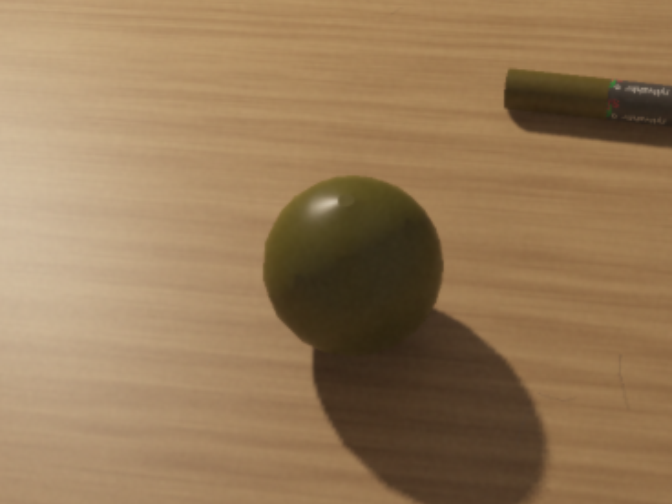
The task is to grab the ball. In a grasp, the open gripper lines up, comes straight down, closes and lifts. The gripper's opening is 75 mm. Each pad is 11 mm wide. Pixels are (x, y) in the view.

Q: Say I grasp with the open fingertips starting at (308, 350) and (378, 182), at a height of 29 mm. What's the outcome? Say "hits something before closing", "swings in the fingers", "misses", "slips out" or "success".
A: success
